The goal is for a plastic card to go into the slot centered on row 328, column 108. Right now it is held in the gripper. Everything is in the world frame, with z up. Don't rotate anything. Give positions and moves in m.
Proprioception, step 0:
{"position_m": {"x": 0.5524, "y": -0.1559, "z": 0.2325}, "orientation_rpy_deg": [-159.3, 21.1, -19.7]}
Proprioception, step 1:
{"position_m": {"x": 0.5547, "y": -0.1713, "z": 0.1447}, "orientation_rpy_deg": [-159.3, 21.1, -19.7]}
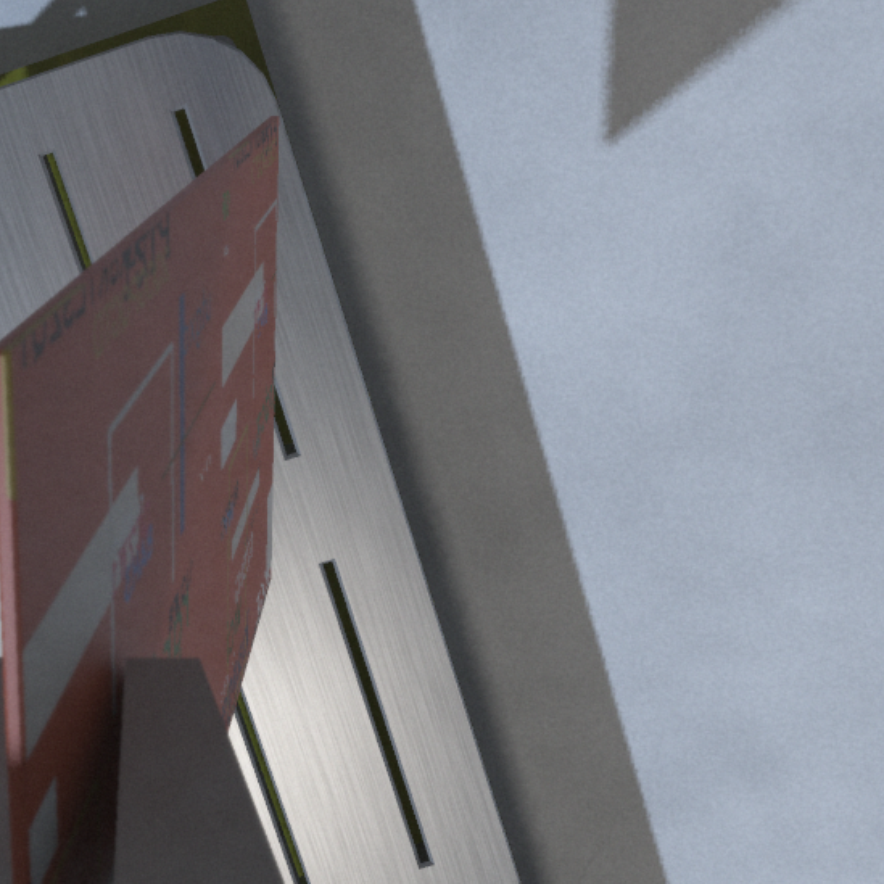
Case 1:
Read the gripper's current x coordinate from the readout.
0.5547
